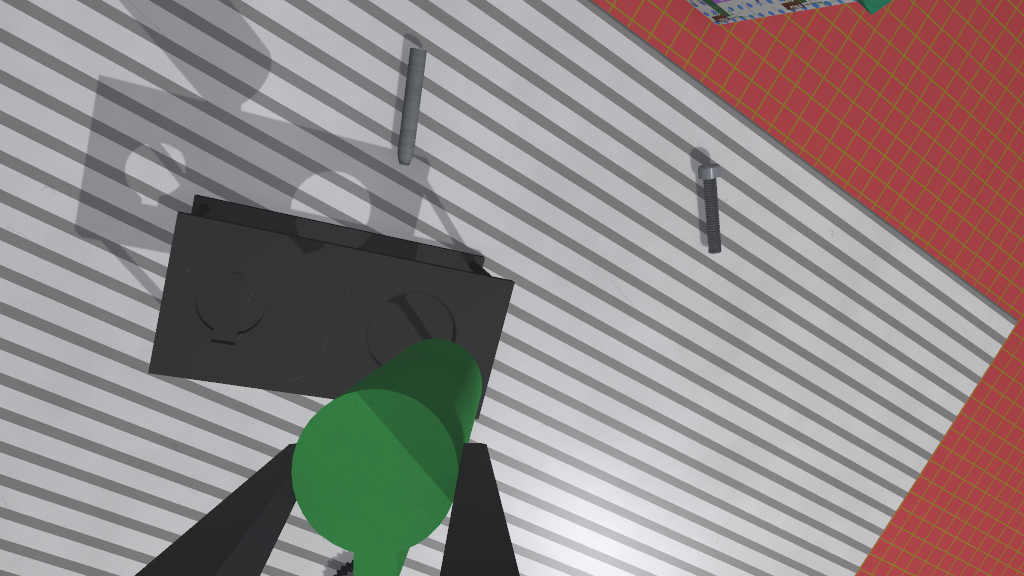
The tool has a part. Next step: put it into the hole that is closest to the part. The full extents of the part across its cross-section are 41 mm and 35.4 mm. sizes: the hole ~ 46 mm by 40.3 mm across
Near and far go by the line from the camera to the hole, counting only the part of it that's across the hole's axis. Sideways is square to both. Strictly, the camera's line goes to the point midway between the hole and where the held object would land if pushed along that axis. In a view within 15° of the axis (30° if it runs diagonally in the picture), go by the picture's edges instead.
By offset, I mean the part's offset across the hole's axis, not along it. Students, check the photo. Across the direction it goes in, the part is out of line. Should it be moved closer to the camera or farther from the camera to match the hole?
Farther
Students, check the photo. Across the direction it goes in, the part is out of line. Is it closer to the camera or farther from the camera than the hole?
Closer
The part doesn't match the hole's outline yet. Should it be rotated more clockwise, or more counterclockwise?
It should be rotated more clockwise.
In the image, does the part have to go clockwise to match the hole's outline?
Yes.
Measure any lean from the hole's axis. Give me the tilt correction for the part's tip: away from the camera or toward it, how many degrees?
Toward the camera, 18.7°
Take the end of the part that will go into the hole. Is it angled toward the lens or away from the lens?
Away from the lens
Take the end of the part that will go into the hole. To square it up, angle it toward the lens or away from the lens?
Toward the lens
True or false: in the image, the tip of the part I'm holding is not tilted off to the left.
True
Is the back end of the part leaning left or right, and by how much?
Left, 8.9°
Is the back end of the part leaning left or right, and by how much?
Left, 8.9°
